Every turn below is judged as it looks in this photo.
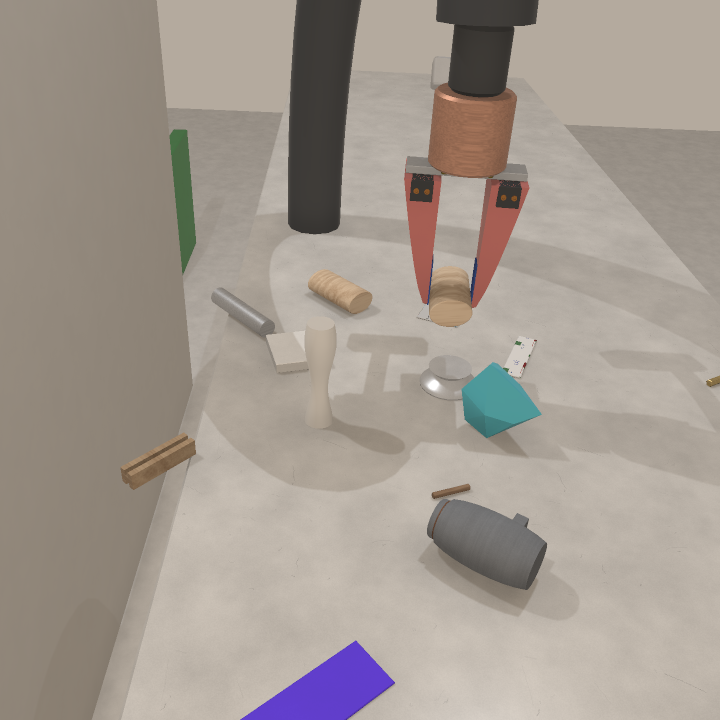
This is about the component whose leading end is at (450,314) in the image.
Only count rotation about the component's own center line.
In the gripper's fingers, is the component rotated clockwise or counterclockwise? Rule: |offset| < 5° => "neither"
counterclockwise
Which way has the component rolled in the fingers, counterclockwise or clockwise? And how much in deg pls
counterclockwise, 9°
